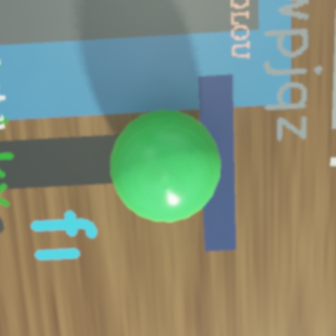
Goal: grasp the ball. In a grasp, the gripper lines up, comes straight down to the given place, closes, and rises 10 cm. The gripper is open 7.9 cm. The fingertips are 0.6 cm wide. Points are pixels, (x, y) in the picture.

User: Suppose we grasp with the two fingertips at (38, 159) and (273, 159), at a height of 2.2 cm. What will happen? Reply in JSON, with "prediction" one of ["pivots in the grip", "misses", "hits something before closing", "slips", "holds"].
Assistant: {"prediction": "holds"}
